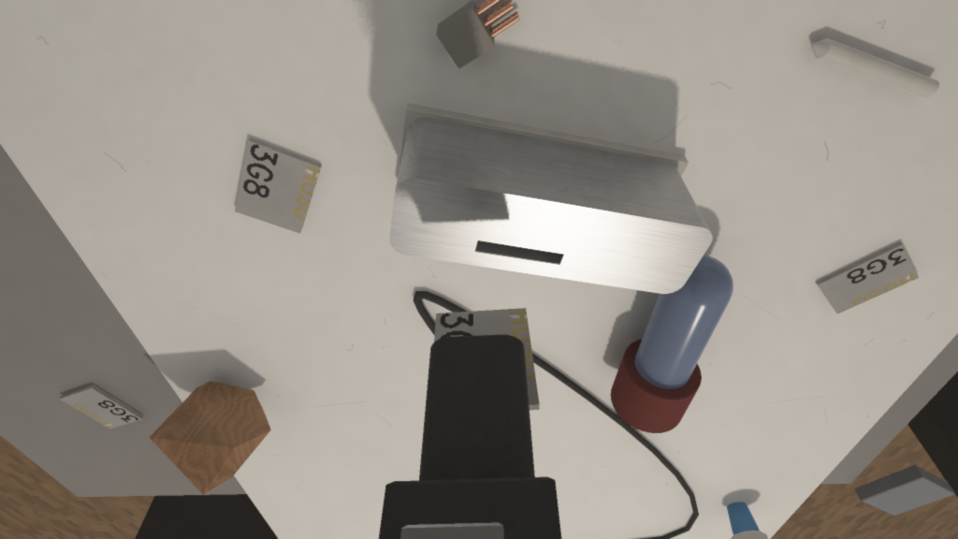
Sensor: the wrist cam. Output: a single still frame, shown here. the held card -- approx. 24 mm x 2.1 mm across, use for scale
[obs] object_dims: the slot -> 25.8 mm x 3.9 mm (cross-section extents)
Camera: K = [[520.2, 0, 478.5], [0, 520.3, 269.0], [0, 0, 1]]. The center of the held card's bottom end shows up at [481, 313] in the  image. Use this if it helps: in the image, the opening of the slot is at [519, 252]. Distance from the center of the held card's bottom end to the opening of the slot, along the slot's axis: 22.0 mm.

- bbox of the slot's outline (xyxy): [475, 241, 563, 264]
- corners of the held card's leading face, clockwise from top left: [436, 312], [525, 307], [525, 313], [437, 318]
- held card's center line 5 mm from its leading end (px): [481, 325]
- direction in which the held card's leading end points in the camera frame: [-0.02, -0.60, 0.80]
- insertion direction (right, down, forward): [0.00, -0.67, 0.74]
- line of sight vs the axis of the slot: 41°
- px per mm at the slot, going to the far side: 2.6
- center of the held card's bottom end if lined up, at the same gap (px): [524, 306]
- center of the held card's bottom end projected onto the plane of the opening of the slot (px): [480, 259]
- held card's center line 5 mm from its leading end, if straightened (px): [481, 327]
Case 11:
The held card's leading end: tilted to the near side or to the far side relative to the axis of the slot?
far side
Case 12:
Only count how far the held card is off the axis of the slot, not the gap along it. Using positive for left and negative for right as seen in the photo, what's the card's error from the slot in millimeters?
+12 mm
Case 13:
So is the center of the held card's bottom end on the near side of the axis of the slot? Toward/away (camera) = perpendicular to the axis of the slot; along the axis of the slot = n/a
no
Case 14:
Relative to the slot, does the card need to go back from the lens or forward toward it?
Forward toward the lens, 2 mm.
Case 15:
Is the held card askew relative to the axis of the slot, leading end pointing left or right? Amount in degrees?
left, 1°
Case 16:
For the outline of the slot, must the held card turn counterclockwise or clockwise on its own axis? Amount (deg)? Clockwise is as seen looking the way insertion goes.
clockwise, 15°
